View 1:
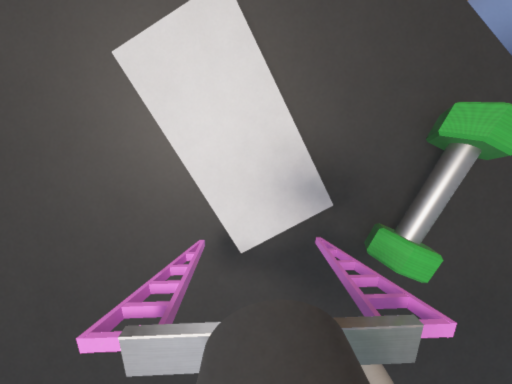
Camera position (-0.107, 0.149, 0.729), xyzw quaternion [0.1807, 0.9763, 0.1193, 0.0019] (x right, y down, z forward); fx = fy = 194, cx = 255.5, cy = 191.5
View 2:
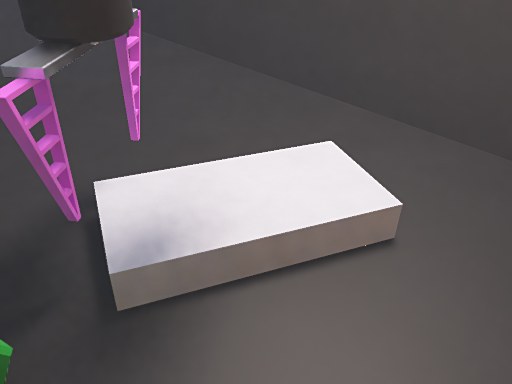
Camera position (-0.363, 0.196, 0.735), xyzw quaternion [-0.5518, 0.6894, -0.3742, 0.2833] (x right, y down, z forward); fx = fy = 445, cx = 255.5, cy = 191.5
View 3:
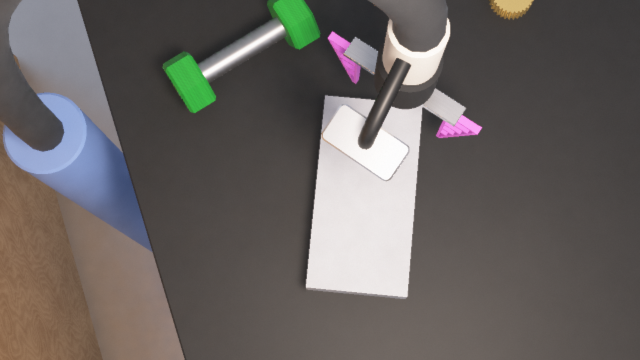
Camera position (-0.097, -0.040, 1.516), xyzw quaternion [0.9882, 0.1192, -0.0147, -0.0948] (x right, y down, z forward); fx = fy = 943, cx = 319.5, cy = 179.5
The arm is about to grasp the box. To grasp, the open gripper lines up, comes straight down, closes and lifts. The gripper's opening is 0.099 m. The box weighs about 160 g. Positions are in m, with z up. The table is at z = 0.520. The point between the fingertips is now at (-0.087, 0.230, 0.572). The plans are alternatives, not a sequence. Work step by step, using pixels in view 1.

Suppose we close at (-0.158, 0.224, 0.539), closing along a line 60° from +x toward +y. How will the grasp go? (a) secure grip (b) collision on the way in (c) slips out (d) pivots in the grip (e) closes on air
Open fingertips: (309, 241) and (332, 149)
Their height above the table: 0.019 m
Way in: clear.
The fingers overlap it by 0.012 m from their tips.
They meet a corner or a slope.
That's too steep for friction to hold.
Answer: c

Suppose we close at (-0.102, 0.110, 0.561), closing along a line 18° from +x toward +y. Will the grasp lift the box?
Open fingertips: (179, 140) and (274, 58)
Their height above the table: 0.041 m
Way in: clear.
Between the pads: nothing. They close 0.010 m short of it.
Answer: No.

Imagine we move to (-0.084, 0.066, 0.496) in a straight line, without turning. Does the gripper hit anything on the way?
Path of the gripper's tip: (260, 241) to (200, 78)
Height above the table: 0.052 m to -0.024 m
After 0.051 m, a finger hits the box at (293, 191).
Answer: Yes.

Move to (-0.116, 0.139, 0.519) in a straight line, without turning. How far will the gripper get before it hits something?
Path of the gripper's tip: (260, 241) to (252, 133)
Height above the table: 0.052 m to -0.001 m
After 0.044 m, a finger hits the box at (308, 195).
Answer: About 0.044 m
